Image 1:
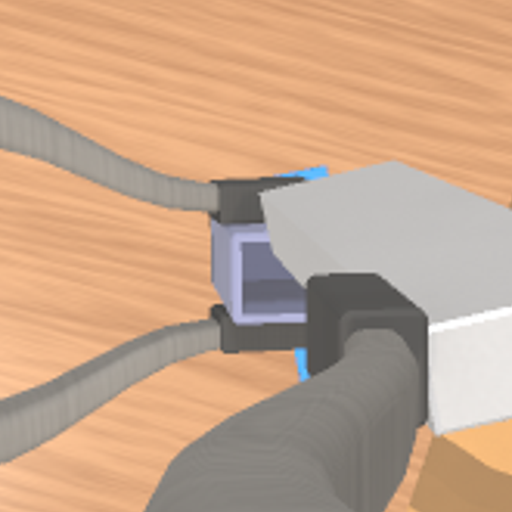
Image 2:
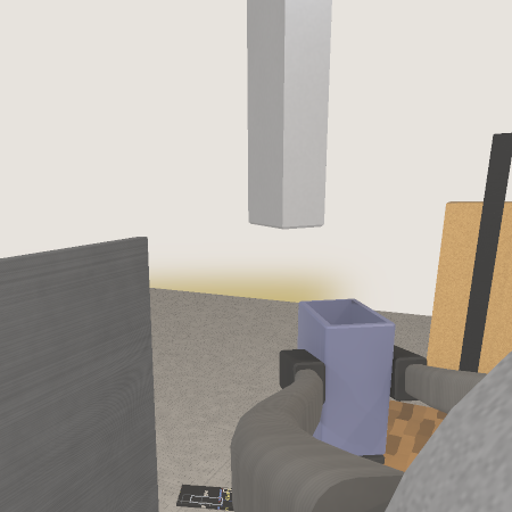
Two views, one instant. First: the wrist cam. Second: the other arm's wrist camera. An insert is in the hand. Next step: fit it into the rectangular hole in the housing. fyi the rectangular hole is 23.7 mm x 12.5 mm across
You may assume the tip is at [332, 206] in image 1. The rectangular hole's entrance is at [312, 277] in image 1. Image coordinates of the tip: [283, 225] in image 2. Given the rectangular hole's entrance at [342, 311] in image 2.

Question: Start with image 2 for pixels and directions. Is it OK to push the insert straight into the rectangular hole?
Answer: Not yet. Turn the insert 12° clockwise, as seen from its tail end. Shift the insert 1.43 cm right and 0.44 cm away from the camera. Then push it straight in.
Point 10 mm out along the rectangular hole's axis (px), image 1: [323, 288]
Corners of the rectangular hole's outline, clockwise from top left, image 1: [241, 242], [383, 238], [382, 311], [241, 315]
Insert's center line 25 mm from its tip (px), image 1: [368, 231]
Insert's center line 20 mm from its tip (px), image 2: [284, 132]
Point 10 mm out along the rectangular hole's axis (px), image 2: [344, 270]
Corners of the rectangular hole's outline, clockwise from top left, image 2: [305, 301], [351, 299], [387, 322], [331, 325]
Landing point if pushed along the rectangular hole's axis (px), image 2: [282, 314]
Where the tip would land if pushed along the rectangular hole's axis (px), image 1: [308, 189]
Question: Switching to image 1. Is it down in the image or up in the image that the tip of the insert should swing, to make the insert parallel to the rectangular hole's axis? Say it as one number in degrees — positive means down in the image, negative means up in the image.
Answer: 0
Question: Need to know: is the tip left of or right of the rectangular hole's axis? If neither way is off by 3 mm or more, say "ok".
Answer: ok
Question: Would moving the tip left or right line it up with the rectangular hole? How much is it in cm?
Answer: 0.11 cm right
